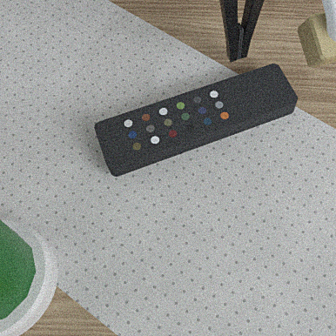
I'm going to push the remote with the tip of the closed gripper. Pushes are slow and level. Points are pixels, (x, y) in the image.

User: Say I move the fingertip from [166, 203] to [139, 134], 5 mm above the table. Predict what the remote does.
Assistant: It slides, and turns clockwise by about 20° (seen from above).
